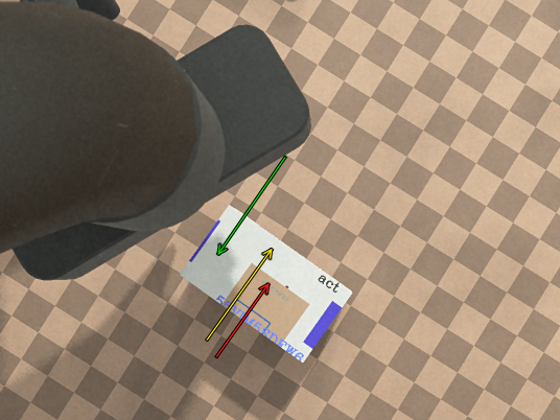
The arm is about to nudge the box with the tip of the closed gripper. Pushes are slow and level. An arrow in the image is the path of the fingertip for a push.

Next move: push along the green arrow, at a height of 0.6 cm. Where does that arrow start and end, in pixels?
From (285, 157) to (218, 253)

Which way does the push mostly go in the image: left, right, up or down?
down

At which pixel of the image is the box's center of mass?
(269, 283)

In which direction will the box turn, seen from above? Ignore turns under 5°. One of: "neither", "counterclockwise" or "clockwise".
counterclockwise
